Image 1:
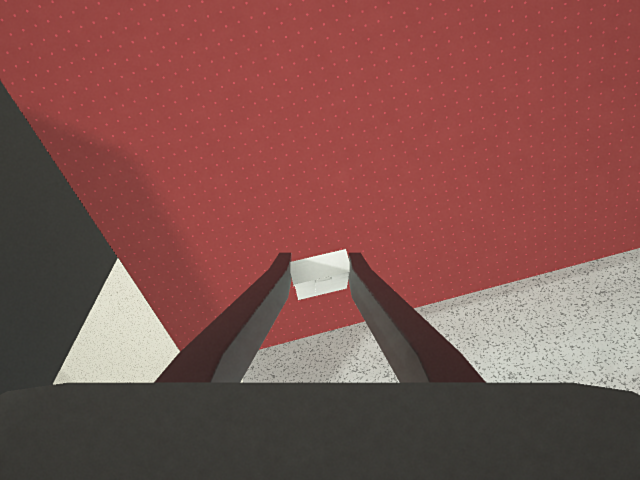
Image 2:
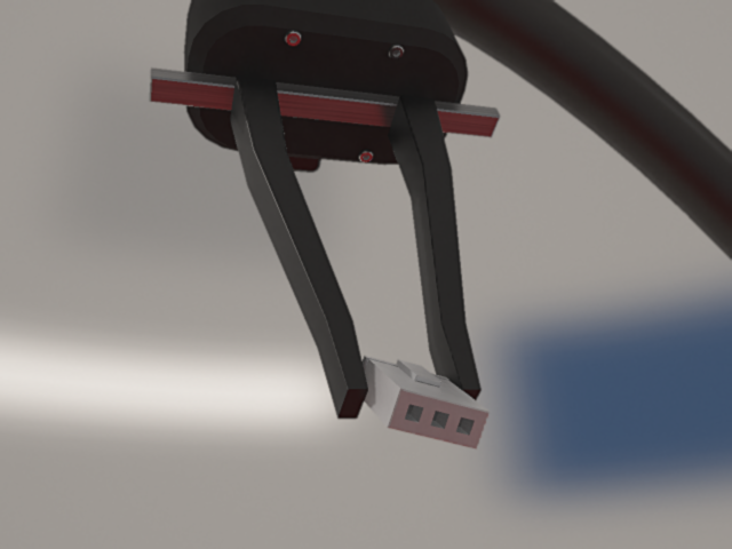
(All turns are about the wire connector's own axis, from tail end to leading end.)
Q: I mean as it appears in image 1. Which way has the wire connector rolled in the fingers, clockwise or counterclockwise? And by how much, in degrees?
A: 13.8 degrees counterclockwise
